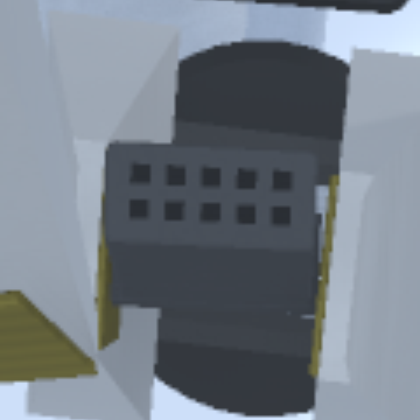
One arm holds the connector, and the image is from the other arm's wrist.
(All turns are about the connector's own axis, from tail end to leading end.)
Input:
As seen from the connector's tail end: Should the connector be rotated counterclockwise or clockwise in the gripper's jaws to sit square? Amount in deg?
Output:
4° counterclockwise
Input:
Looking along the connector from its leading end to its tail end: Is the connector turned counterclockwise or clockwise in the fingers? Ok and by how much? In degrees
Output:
4° counterclockwise
